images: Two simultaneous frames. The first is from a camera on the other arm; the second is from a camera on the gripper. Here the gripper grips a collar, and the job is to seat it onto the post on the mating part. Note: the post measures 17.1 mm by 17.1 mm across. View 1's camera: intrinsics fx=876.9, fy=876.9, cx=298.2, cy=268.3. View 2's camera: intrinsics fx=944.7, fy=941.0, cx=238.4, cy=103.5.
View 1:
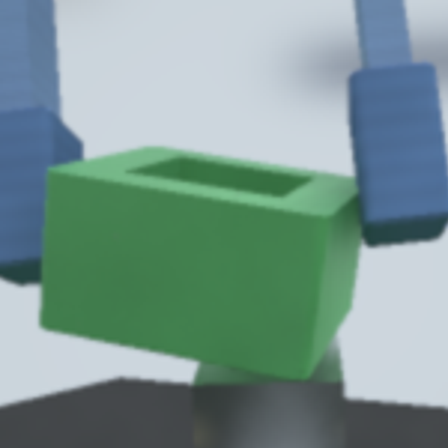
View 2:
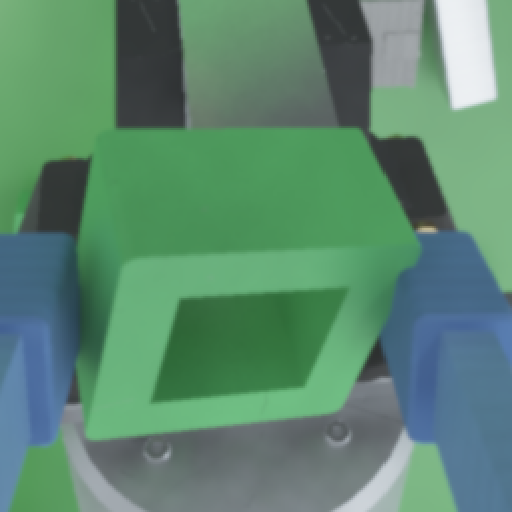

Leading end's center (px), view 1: [210, 317]
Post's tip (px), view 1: [270, 357]
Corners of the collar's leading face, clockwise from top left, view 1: [33, 329], [142, 268], [353, 307], [305, 384]
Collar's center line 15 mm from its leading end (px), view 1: [223, 193]
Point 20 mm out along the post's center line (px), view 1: [264, 193]
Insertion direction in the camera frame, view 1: [0.02, 0.97, 0.24]
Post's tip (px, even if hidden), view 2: [264, 184]
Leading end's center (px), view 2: [209, 222]
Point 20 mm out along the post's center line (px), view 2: [286, 323]
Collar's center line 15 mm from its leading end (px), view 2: [242, 329]
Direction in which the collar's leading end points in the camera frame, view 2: [-0.25, -0.65, 0.72]
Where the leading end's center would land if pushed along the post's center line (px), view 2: [206, 189]
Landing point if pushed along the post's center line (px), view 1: [212, 358]
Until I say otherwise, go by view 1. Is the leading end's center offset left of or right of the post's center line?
Left
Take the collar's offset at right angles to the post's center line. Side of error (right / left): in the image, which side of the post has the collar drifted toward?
Left
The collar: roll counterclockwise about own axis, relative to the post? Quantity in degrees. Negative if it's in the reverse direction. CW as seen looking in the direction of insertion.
-13
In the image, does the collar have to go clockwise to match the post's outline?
No.
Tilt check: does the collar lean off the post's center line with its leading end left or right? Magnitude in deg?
Left, 9°
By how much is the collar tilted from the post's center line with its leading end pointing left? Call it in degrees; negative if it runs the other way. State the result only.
+9
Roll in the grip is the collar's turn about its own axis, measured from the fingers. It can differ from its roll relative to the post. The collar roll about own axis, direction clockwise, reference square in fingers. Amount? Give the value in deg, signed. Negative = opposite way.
+13
